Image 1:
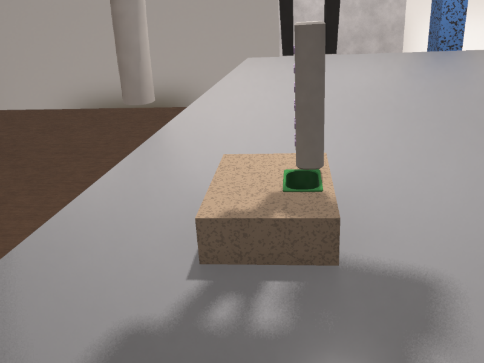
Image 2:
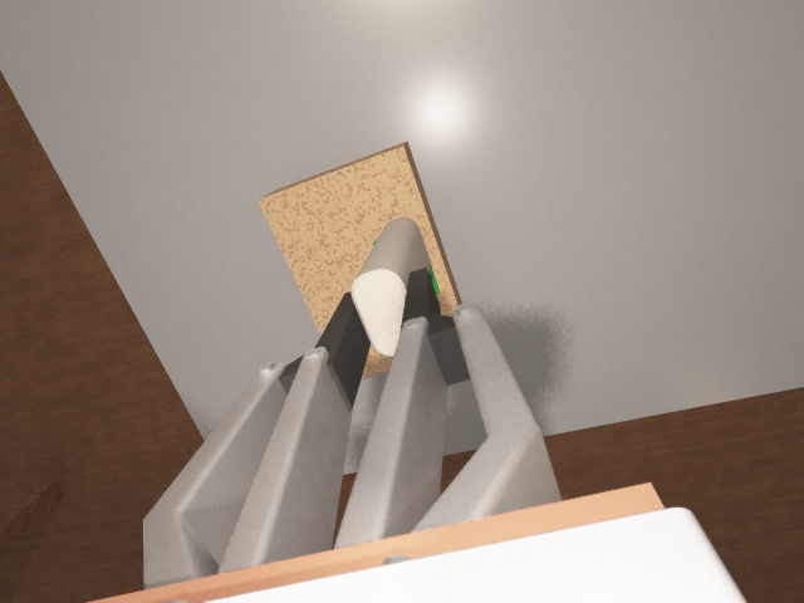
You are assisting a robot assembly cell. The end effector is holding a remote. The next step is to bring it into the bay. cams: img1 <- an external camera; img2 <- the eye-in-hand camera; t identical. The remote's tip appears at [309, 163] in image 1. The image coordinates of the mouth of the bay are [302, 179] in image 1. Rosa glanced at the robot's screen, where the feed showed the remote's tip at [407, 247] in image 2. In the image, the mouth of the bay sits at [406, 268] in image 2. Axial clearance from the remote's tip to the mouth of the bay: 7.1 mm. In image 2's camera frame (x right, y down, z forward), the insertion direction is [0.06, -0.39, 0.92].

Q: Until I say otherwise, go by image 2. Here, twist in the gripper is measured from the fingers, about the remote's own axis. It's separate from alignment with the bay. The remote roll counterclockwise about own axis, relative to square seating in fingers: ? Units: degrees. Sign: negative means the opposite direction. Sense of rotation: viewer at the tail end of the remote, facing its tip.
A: 0

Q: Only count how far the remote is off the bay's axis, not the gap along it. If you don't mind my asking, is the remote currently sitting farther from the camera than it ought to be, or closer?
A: closer

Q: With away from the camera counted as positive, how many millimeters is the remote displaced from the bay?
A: -13.7 mm

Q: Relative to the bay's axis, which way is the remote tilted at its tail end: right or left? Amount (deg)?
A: Left, 1°

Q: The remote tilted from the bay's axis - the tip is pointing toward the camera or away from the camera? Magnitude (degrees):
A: Away, 1°

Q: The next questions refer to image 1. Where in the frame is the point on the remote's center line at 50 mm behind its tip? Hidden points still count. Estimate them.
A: [309, 91]

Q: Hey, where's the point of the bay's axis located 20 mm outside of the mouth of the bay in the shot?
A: [302, 151]

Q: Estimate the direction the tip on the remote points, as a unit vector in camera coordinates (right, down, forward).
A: [0.05, 0.94, 0.34]

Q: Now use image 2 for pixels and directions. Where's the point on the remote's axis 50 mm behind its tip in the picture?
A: [398, 277]

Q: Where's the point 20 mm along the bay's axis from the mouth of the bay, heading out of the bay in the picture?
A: [404, 281]

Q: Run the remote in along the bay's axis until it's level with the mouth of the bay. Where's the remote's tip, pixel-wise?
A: [407, 244]

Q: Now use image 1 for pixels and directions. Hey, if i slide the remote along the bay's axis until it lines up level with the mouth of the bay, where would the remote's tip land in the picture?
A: [309, 172]
